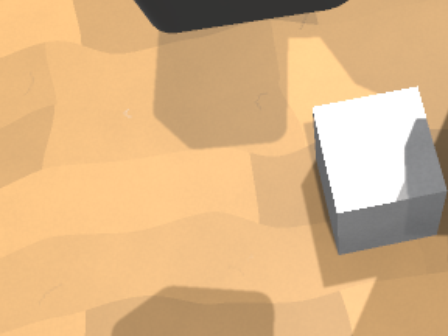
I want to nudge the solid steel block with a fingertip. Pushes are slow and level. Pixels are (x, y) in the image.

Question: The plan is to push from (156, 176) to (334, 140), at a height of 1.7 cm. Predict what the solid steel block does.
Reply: It slides, and turns clockwise by about 10° (seen from above).
